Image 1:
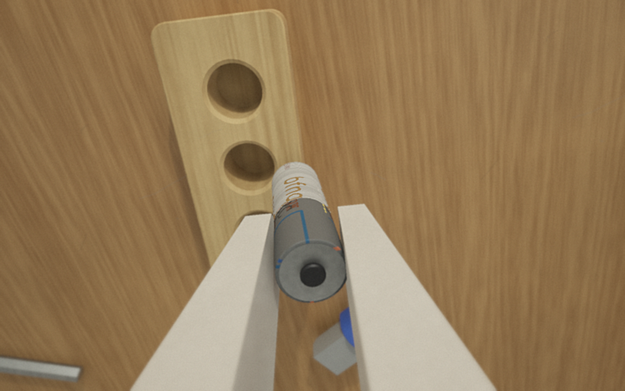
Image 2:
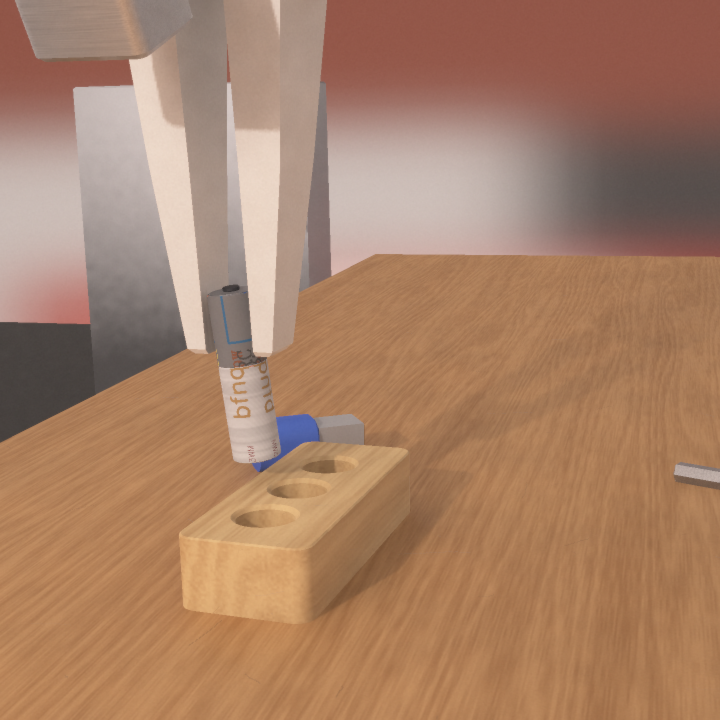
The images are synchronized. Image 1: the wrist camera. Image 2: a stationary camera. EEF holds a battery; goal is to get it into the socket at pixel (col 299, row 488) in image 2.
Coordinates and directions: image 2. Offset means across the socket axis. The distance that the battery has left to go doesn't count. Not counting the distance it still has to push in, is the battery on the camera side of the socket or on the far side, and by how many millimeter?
On the far side, 9.4 mm.

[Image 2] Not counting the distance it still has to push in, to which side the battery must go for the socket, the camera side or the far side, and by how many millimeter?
To the camera side, 9.4 mm.

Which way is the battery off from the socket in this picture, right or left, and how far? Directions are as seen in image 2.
Left, 11.8 mm

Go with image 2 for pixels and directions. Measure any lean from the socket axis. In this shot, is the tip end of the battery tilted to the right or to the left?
It's tilted to the right.

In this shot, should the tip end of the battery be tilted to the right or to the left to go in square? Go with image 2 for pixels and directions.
It should be tilted to the left.

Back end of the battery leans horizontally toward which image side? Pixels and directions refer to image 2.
Left
